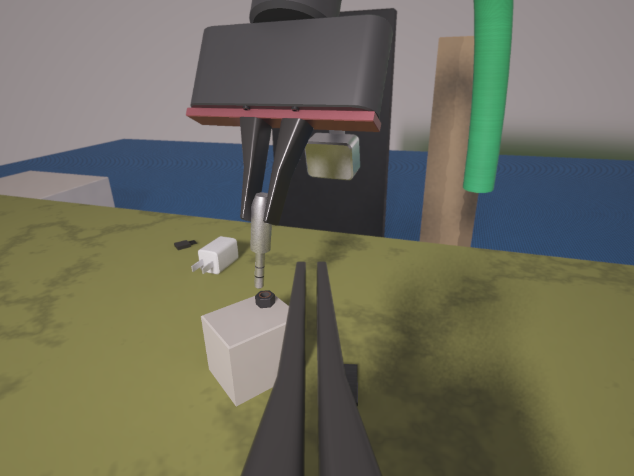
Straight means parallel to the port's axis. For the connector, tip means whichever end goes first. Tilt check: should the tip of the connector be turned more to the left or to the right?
right

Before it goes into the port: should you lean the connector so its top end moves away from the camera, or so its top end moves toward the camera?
away

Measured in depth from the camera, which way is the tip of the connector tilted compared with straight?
Away from the camera

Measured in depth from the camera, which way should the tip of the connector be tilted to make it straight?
Toward the camera

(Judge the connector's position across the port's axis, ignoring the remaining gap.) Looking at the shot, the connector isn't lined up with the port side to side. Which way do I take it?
Right

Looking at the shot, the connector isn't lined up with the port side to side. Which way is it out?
Left

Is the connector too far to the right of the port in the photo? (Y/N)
N
